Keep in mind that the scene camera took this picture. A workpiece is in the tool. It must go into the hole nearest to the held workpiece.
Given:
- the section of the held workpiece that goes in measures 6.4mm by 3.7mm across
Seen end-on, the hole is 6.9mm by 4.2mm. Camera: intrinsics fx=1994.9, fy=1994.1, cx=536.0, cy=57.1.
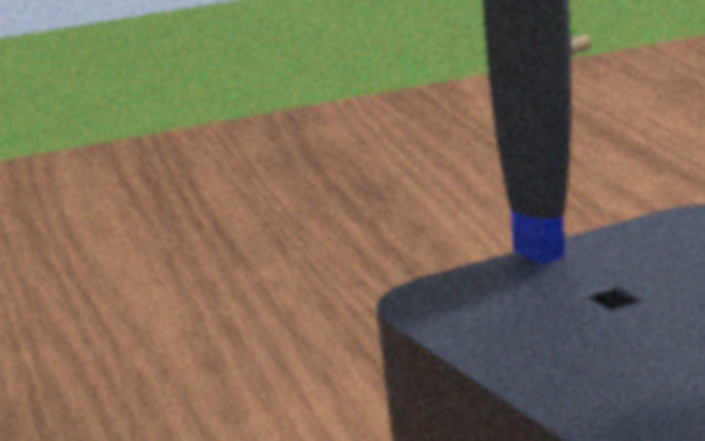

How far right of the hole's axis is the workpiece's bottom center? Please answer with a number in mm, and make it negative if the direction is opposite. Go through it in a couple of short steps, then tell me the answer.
Bottom at (539, 253), hole at (612, 297)
Gap along the axis ≈ 0.5 mm
Pushed straight in, it lands at (539, 257)
Its miss has a component of 68.6 px left
Scale that way ≈ 7.8 px/mm
Offset = 68.6 / 7.8 = 8.8 mm
Answer: -8.8

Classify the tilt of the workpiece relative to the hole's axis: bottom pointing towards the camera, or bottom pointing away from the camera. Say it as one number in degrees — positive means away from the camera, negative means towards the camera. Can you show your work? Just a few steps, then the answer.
Bottom at (539, 253)
30 mm back along its center line: (527, 39)
If it were straight, that would be at (518, 34)
The difference has a component of 4.5 px towards the camera
At about 1.83 px/mm, that's 4.5 / 1.83 = 2.5 mm
Its tail end leans asin(2.5 / 30) = 5° that way, so its bottom points away from the camera
Answer: +5

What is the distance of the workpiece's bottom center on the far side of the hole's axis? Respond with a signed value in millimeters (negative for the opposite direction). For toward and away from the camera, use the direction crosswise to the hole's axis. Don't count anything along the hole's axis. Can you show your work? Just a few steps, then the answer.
Bottom at (539, 253), hole at (612, 297)
Gap along the axis ≈ 0.5 mm
Pushed straight in, it lands at (539, 257)
Its miss has a component of 46.6 px away from the camera
Scale that way ≈ 2.75 px/mm
Offset = 46.6 / 2.75 = 16.9 mm
Answer: +16.9

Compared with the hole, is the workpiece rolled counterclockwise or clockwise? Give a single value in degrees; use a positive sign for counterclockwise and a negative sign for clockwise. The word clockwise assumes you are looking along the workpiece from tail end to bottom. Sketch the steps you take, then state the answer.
Across its bottom, its midline runs from (528, 258) to (549, 249)
Matched to the hole, that would run from (526, 257) to (551, 250)
So it's rolled about 11° counterclockwise
Answer: +11

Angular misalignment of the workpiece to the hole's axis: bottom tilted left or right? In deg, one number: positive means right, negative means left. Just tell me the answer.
-2

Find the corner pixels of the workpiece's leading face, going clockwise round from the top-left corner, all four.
(512, 251), (533, 242), (566, 256), (544, 265)

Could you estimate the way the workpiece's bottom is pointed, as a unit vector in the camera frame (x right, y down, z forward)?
[0.05, 0.94, 0.32]

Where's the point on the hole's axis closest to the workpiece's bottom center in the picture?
(611, 293)
